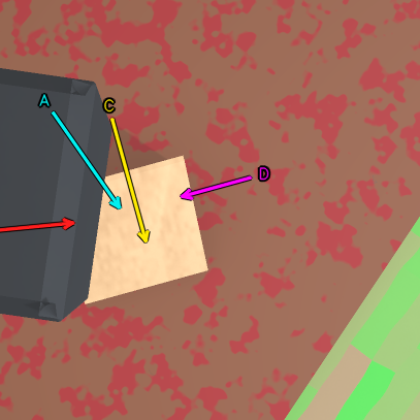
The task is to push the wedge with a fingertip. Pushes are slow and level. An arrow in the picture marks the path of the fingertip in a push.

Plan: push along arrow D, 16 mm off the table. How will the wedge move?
It slides along with almost no turn.
